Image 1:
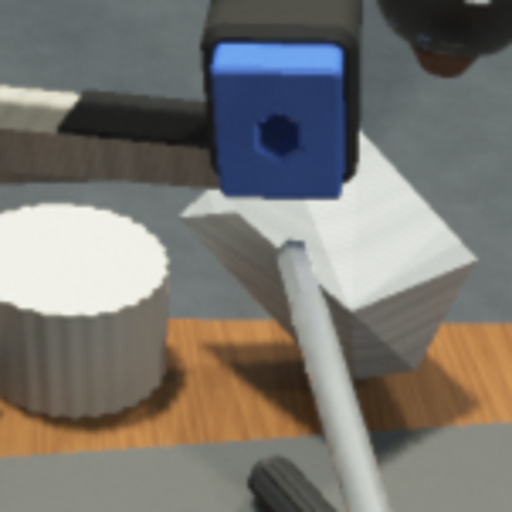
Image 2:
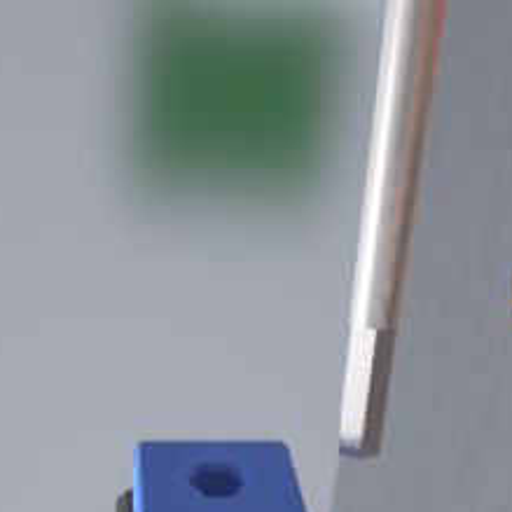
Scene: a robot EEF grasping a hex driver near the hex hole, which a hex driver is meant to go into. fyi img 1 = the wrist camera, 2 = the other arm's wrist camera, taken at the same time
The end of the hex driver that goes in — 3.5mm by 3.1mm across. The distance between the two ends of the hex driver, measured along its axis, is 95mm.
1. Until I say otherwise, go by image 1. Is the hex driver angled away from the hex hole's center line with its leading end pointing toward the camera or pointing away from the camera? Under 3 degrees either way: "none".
none
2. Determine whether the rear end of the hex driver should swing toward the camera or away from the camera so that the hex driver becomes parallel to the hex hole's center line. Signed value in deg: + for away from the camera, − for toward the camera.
2
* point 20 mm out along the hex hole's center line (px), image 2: [241, 223]
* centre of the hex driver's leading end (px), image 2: [357, 452]
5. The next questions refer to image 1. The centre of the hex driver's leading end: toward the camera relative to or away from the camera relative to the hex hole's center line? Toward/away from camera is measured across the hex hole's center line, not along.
away
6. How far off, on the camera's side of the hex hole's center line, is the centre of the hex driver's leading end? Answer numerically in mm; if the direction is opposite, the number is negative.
-10.7
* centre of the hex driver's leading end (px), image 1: [292, 253]
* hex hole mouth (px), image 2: [217, 479]
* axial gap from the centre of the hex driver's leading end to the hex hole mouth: 1.8 mm
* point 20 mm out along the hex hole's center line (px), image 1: [264, 248]
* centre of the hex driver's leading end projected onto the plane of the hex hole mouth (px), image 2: [353, 471]
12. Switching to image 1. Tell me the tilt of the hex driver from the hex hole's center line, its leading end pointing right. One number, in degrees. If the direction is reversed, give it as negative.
-12
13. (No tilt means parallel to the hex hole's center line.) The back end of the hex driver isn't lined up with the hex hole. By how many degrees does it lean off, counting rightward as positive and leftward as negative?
+12°
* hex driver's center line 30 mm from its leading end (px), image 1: [345, 432]
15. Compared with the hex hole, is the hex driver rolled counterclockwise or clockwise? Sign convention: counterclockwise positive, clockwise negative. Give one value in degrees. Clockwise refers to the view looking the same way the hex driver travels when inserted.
19
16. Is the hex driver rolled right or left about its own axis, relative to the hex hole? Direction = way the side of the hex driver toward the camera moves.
left
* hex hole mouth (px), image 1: [278, 137]
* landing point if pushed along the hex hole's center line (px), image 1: [293, 243]
